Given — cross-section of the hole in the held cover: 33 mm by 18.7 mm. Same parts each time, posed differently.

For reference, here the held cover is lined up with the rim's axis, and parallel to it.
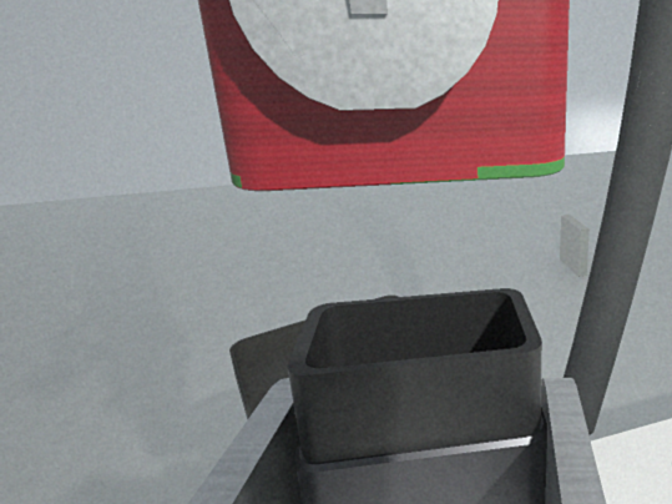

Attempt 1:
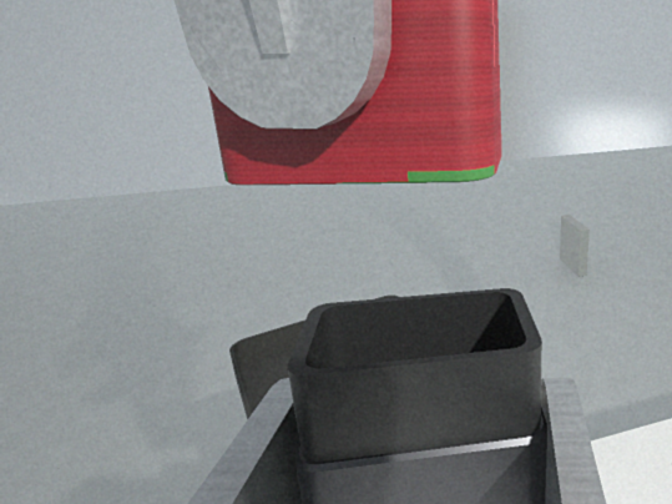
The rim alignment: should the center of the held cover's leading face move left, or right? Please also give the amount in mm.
right, 4 mm
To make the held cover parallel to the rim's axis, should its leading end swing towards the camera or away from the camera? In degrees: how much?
away, 2°

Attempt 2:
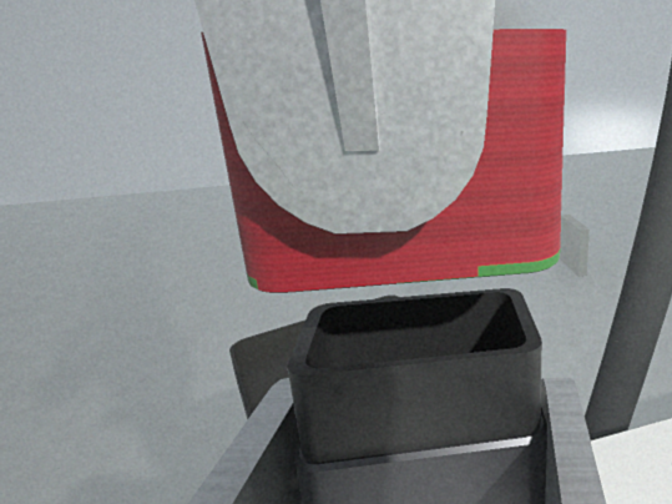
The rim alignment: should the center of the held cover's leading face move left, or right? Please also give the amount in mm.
0 mm
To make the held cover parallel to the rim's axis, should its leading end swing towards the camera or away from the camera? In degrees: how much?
0°
